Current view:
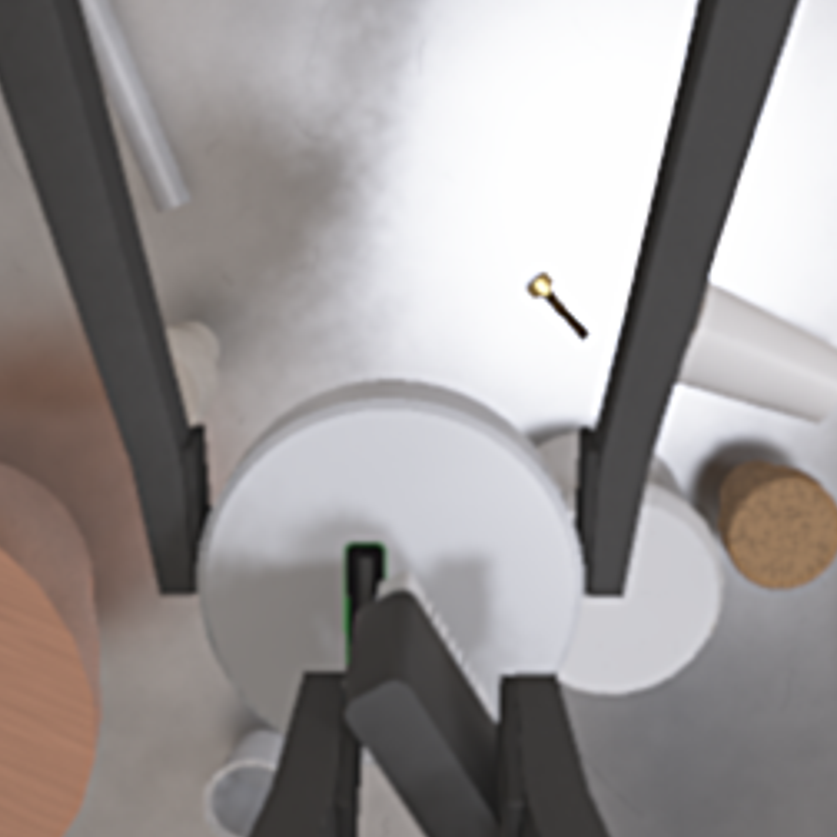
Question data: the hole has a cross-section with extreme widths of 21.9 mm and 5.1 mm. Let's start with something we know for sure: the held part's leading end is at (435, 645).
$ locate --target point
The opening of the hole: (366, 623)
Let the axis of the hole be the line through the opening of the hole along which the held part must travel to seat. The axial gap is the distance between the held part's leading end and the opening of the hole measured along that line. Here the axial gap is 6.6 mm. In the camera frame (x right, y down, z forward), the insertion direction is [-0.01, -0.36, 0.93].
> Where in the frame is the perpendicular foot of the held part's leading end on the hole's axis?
(363, 640)
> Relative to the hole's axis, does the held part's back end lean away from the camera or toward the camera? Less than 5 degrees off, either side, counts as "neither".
neither
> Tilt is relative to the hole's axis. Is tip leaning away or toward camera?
toward
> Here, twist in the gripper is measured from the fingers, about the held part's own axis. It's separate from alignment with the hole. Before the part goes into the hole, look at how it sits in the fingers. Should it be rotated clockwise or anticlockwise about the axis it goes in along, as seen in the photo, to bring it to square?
It should be rotated clockwise.
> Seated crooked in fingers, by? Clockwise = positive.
-30°
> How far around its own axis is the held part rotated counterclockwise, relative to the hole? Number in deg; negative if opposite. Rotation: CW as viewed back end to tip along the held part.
30
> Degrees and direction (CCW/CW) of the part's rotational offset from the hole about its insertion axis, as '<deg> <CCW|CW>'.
30 CCW
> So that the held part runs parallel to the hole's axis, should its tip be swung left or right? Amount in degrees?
Left, 1 degree
